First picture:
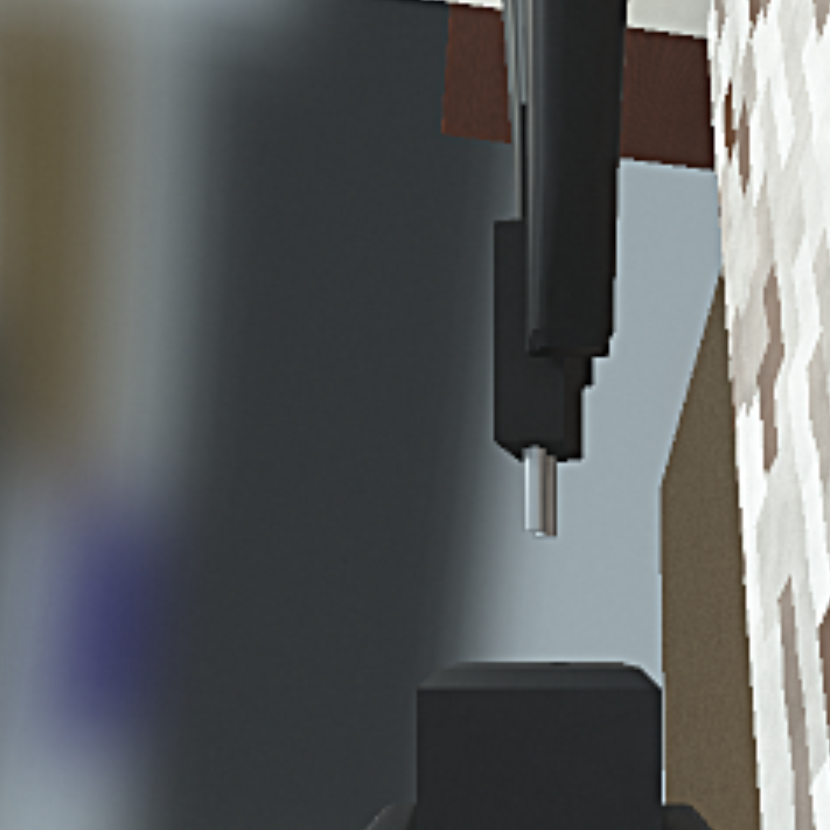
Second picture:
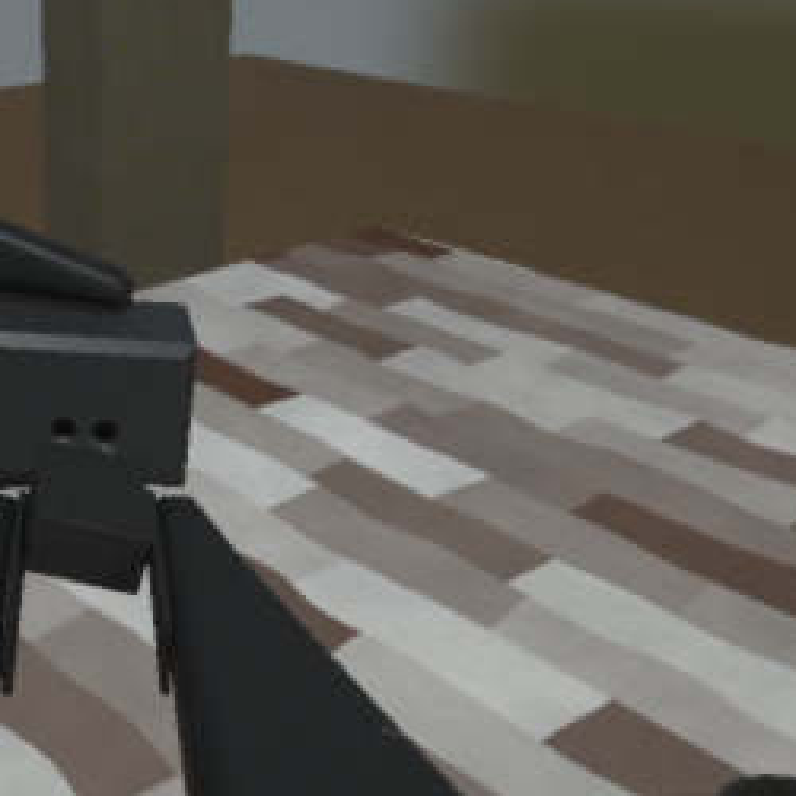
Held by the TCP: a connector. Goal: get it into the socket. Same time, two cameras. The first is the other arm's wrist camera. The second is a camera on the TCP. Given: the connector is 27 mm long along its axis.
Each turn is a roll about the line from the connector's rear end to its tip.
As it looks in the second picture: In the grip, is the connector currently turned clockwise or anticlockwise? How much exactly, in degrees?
Clockwise, 14.3°

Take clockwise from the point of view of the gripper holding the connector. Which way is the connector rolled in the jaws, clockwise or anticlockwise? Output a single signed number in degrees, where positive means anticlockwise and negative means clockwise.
-14.3
